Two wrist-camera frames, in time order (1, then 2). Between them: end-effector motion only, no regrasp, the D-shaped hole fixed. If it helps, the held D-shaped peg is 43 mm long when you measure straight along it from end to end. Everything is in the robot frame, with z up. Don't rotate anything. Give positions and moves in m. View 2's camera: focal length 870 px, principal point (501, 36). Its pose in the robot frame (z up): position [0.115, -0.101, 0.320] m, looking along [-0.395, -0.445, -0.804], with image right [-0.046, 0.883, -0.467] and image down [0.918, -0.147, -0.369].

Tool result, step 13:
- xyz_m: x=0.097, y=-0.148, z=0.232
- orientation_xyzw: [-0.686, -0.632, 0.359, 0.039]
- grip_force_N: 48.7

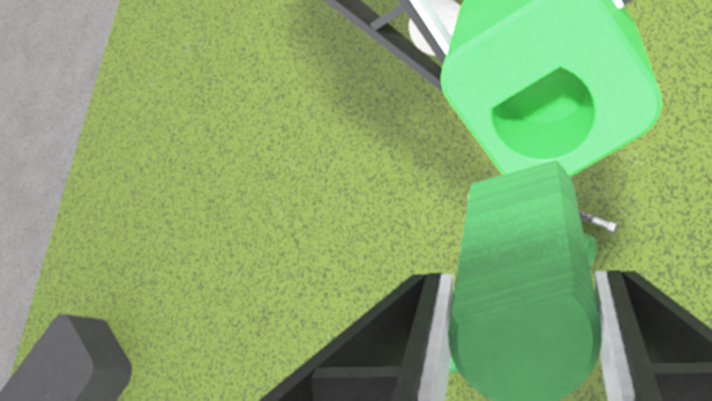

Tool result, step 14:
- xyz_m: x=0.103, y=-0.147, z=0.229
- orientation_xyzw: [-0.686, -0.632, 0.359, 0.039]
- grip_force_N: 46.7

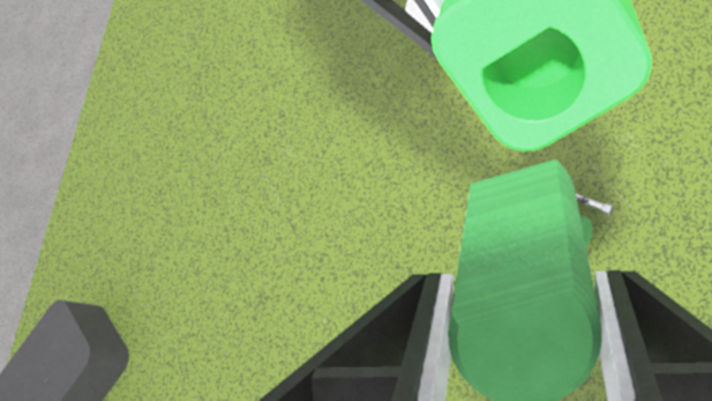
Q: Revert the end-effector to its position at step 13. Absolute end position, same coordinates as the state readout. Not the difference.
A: x=0.097, y=-0.148, z=0.232

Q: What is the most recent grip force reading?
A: 46.7 N

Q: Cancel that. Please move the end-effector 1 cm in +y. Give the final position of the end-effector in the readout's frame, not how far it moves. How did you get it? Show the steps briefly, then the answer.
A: Now at x=0.103, y=-0.147, z=0.229
Move by x=0.000, y=0.010, z=0.000
x: 0.103 + 0.000 = 0.103
y: -0.147 + 0.010 = -0.137
z: 0.229 + 0.000 = 0.229
Answer: x=0.103, y=-0.137, z=0.229
